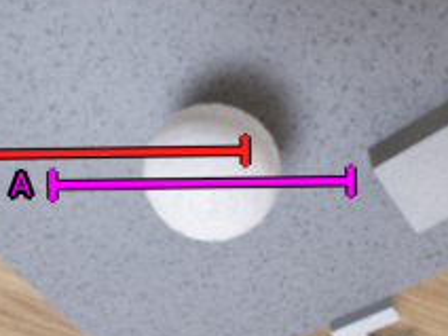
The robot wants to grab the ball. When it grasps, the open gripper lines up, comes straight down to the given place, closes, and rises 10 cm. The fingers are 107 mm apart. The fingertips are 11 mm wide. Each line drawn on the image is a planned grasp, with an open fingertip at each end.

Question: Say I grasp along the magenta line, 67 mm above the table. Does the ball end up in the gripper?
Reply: No
